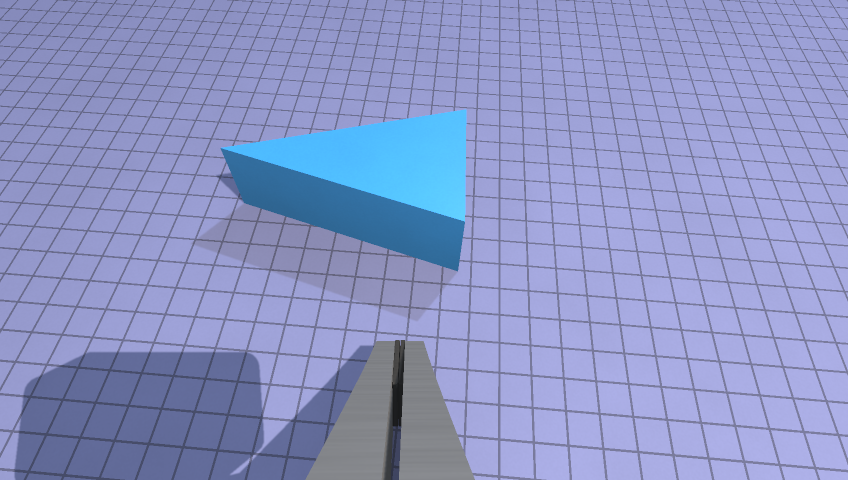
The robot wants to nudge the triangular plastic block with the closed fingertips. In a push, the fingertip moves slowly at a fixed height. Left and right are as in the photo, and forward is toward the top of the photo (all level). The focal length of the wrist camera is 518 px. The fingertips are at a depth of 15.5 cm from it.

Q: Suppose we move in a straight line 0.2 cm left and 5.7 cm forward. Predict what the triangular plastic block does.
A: It slides, and turns counterclockwise by about 20° (seen from above).
